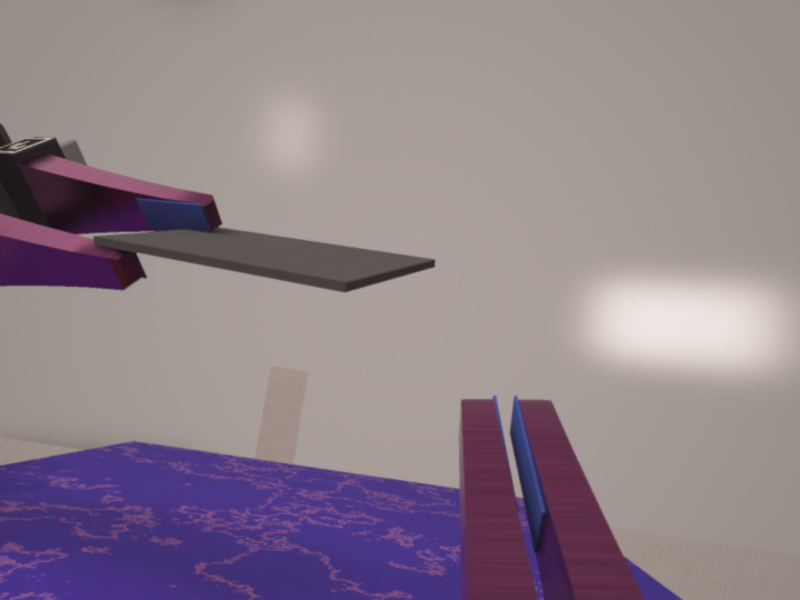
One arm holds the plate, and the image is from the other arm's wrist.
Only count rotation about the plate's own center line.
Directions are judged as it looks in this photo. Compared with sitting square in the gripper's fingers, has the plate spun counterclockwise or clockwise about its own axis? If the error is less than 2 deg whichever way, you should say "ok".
Clockwise
